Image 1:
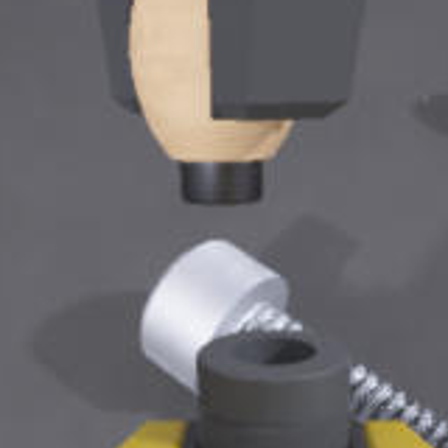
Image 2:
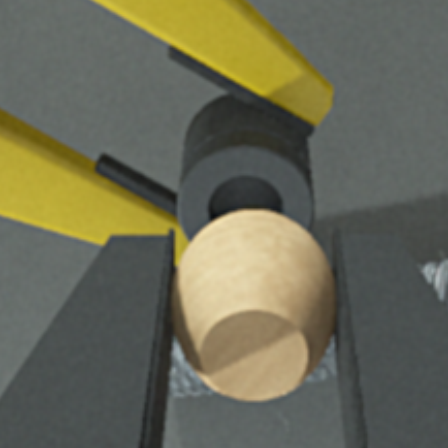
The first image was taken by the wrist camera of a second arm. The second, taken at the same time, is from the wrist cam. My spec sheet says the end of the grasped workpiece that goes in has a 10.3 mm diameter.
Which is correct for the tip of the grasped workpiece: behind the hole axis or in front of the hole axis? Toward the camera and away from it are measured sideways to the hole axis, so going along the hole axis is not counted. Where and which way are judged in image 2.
In front

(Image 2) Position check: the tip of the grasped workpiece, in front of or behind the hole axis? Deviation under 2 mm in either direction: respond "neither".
In front
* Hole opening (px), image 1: (273, 350)
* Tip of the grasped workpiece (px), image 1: (222, 199)
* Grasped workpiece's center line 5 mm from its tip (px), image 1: (221, 158)
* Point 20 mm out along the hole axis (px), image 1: (273, 203)
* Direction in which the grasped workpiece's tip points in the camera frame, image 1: [0.01, 0.94, 0.34]
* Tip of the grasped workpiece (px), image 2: (253, 236)
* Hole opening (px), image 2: (245, 209)
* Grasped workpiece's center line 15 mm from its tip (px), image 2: (253, 293)
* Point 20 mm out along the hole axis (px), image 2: (245, 275)
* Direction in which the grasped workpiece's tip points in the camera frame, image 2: [0.00, -0.40, 0.92]
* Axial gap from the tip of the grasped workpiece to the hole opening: 20.8 mm
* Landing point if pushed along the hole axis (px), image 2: (253, 170)
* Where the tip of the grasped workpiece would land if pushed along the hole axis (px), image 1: (226, 357)
